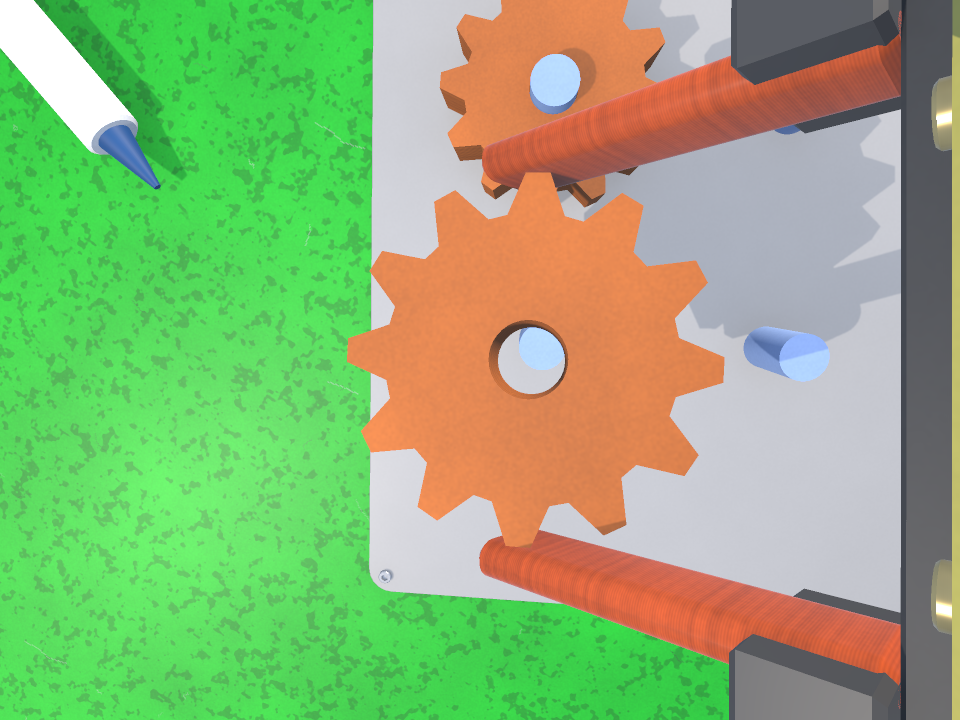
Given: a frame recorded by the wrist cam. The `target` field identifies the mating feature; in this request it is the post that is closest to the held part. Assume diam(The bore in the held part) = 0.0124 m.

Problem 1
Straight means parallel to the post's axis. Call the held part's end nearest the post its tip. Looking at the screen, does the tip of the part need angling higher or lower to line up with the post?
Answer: Higher

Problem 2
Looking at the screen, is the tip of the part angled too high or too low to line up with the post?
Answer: Too low

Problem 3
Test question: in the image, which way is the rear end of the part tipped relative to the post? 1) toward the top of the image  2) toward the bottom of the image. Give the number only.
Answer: 1

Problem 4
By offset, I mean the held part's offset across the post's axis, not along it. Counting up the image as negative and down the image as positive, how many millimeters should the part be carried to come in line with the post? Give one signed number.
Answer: +2 mm

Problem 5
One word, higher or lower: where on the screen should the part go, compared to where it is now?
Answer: lower

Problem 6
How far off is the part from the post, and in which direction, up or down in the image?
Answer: 2 mm up

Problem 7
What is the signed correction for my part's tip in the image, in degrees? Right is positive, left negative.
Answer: -3°

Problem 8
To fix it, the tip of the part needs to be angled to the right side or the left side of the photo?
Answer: It needs to be angled to the left side.

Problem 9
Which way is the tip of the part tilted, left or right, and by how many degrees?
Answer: Right, 3 degrees

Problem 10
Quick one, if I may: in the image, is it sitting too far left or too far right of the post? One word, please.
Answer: left

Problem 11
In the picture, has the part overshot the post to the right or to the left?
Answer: It has overshot to the left.

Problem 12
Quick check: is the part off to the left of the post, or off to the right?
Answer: It's off to the left.
